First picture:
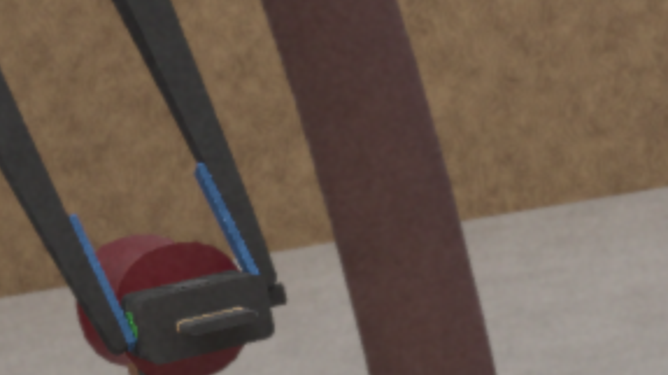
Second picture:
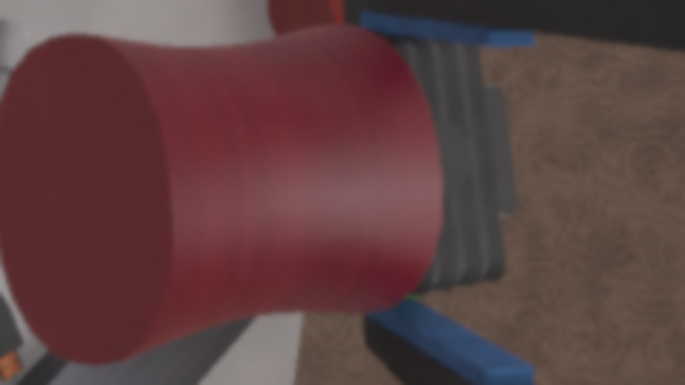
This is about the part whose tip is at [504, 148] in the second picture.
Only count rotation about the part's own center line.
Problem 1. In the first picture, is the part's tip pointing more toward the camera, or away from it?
toward

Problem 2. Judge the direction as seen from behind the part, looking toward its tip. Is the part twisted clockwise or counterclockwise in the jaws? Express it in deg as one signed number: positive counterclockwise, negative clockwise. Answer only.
9
